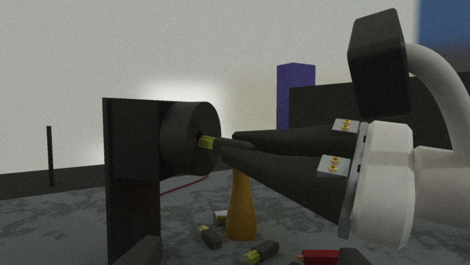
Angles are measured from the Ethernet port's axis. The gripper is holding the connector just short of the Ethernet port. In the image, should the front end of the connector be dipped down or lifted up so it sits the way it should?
down
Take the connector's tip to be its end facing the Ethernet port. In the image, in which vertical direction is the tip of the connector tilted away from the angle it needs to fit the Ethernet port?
Up
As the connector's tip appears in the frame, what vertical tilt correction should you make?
Tip tilted down
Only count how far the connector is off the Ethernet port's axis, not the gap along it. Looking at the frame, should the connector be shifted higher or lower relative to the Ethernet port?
Higher
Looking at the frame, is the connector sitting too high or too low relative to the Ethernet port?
Too low
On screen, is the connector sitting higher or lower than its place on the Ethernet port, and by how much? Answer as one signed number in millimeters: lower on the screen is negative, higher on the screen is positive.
-4 mm
